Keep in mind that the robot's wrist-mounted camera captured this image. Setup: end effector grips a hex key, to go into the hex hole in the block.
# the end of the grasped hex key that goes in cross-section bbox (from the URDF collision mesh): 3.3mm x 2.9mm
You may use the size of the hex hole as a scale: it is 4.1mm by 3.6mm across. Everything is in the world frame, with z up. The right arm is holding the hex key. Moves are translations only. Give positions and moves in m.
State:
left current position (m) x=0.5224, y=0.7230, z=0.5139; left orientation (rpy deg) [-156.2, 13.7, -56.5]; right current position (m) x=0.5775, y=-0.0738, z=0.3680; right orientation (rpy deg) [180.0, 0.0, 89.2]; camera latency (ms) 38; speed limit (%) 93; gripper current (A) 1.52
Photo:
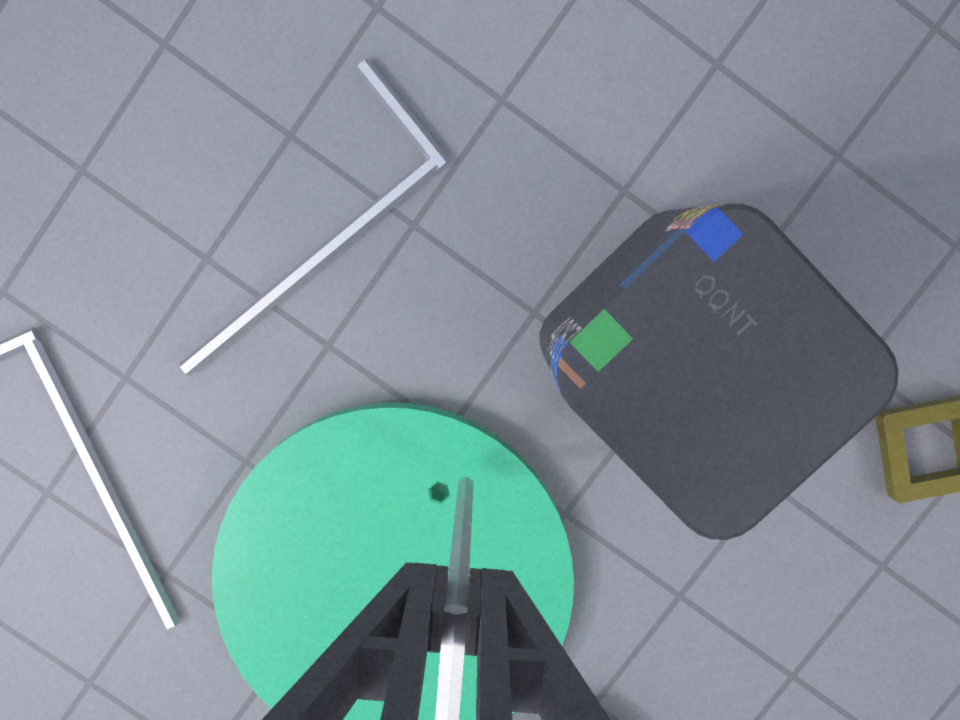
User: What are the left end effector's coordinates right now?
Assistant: x=0.5224, y=0.7230, z=0.5139

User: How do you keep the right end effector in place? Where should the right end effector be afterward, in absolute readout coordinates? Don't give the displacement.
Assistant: x=0.5775, y=-0.0738, z=0.3680

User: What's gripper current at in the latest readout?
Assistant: 1.52 A
